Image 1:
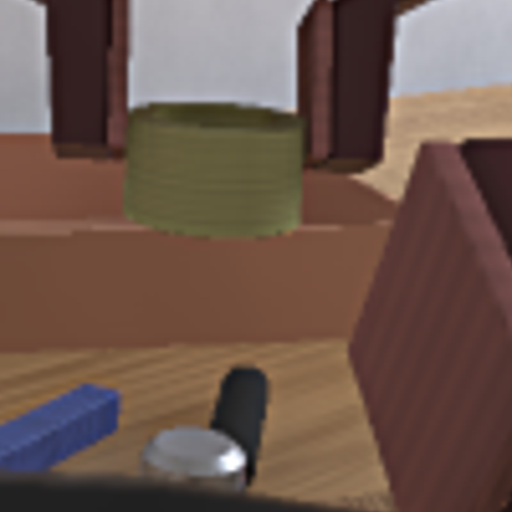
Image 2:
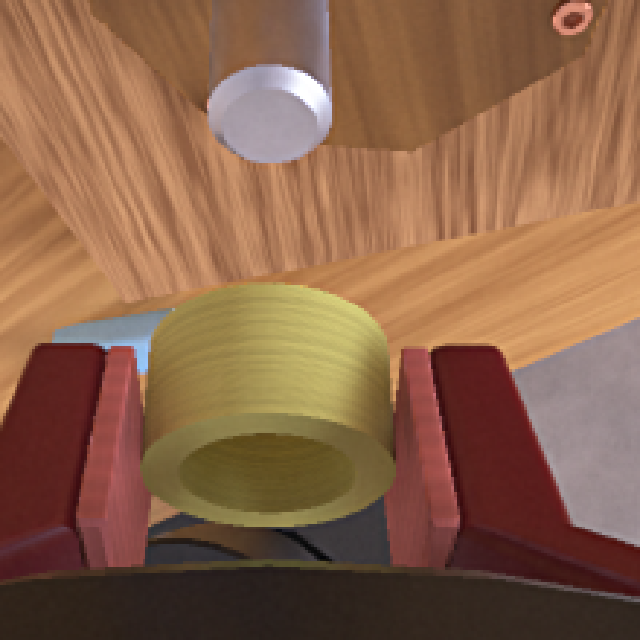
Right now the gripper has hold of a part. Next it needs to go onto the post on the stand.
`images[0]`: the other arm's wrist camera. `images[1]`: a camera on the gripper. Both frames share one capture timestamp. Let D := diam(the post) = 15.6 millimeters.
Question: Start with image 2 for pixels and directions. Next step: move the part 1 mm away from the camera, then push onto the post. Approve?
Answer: Yes. It's already straight, so go ahead.
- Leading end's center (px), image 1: [211, 216]
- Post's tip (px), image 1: [194, 443]
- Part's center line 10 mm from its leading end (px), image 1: [215, 147]
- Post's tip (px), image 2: [269, 127]
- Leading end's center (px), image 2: [269, 355]
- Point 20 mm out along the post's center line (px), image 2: [269, 254]
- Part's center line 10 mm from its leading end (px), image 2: [268, 438]
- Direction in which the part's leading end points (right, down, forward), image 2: [0.00, -0.89, 0.45]
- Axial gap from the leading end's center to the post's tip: 34 mm
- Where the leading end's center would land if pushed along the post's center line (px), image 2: [270, 122]
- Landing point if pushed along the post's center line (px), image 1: [194, 440]
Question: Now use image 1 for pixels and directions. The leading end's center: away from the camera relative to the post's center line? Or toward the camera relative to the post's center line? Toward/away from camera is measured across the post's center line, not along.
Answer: Away
